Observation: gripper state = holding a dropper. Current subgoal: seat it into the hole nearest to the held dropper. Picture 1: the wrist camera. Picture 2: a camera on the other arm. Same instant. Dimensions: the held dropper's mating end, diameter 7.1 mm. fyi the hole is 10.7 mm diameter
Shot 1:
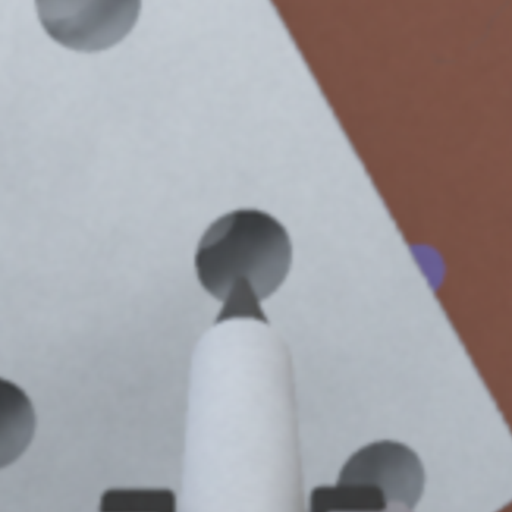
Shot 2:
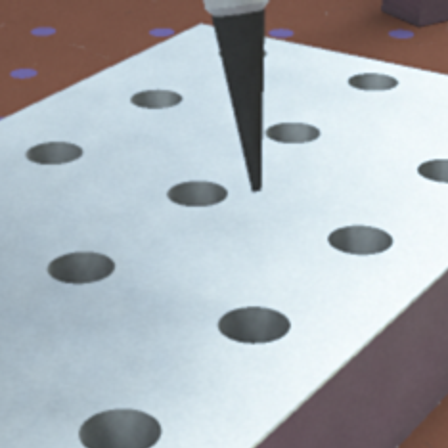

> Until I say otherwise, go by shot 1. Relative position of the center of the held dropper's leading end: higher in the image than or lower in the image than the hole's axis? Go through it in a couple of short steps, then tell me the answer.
Tip at (241,283), hole at (244,257)
Gap along the axis ≈ 17.7 mm
Pushed straight in, it lands at (197,235)
Its miss has a component of 25.6 px toward the top of the picture
Scale that way ≈ 9.15 px/mm
Offset = 25.6 / 9.15 = 2.8 mm
Answer: higher
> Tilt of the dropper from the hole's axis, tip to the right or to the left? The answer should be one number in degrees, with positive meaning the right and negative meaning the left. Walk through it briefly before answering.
Tip at (241,283)
50 mm back along its center line: (242,497)
If it were straight, that would be at (428,485)
The difference has a component of 179.2 px to the left
At about 13.91 px/mm, that's 179.2 / 13.91 = 12.9 mm
Its back end leans asin(12.9 / 50) = 15° that way, so its tip points to the right
Answer: 15
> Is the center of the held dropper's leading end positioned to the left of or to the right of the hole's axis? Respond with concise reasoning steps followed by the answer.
Tip at (241,283), hole at (244,257)
Gap along the axis ≈ 17.7 mm
Pushed straight in, it lands at (197,235)
Its miss has a component of 46.3 px to the left
Scale that way ≈ 9.27 px/mm
Offset = 46.3 / 9.27 = 5.0 mm
Answer: left
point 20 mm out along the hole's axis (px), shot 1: (298,313)
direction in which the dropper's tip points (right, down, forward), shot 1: [-0.05, -0.26, 0.96]
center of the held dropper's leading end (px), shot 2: (256,190)
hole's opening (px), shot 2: (254,324)
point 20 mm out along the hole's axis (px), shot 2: (256,192)
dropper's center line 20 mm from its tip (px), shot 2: (240,33)
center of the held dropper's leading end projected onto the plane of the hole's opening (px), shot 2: (254,305)
